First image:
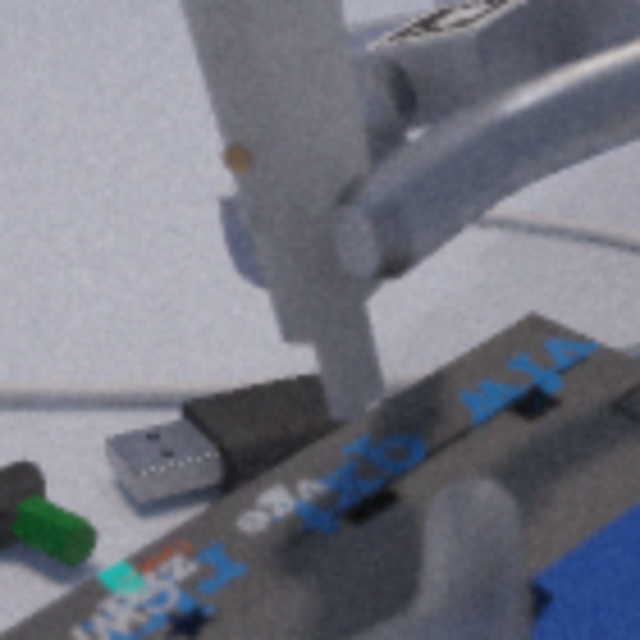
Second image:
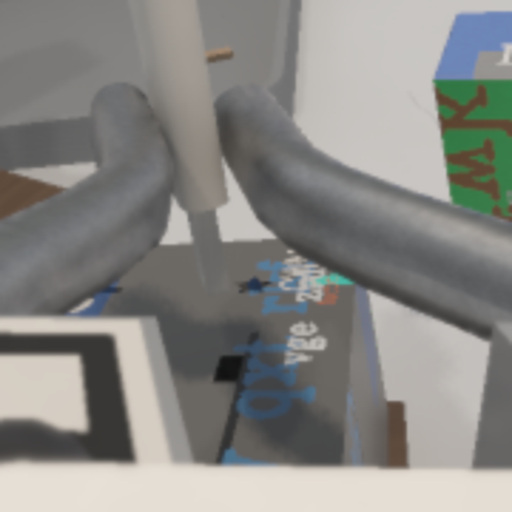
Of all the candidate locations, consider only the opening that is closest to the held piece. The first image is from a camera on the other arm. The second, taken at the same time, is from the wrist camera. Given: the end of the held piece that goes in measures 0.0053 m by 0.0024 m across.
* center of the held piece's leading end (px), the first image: [359, 405]
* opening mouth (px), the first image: [372, 506]
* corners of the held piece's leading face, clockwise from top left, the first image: [363, 386], [385, 390], [354, 424], [331, 419]
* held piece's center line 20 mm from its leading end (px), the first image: [312, 204]
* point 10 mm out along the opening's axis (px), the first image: [351, 418]
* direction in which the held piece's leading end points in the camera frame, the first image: [0.16, 0.81, 0.56]
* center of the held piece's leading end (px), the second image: [214, 284]
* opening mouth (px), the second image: [228, 368]
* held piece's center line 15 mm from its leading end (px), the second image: [188, 148]
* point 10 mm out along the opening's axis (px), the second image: [212, 282]
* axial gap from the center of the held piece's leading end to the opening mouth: 10.4 mm
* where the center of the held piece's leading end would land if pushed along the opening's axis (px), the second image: [231, 375]
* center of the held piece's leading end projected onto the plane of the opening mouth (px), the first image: [380, 496]
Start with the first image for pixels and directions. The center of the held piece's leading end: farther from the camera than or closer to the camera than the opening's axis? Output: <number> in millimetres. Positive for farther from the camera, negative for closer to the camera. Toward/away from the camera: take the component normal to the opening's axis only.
1.2
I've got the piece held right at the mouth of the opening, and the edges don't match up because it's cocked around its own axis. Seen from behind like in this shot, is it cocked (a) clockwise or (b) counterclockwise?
b
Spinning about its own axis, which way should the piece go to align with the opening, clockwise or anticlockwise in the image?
It should go clockwise.
